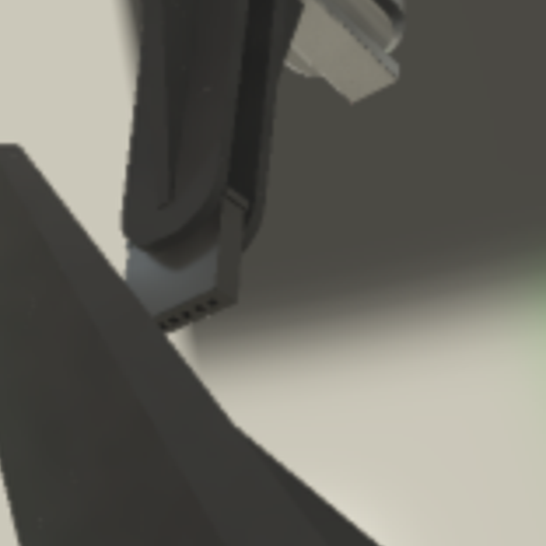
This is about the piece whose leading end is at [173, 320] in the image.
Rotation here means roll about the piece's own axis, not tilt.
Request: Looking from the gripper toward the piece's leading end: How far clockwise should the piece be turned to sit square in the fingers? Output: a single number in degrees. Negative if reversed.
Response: -4

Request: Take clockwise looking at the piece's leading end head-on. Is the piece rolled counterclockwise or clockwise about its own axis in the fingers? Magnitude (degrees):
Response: Counterclockwise, 4 degrees
